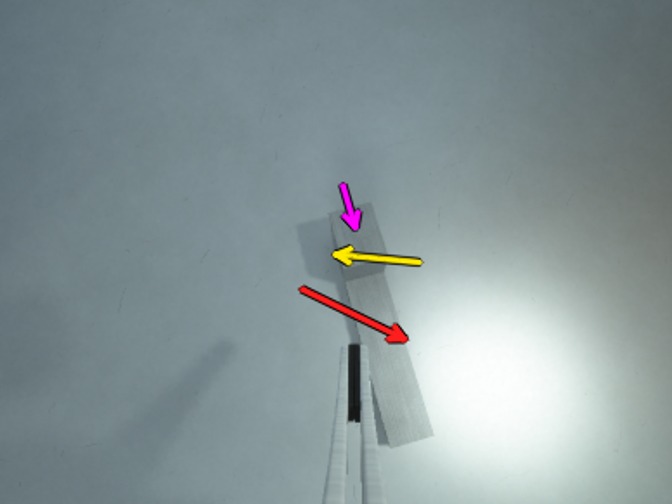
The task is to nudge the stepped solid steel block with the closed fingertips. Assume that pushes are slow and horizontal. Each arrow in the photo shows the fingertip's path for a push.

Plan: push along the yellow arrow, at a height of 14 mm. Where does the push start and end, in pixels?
From (419, 262) to (336, 254)

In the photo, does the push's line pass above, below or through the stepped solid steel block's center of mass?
Above it

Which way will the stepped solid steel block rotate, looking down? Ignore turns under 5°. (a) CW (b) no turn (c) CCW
c
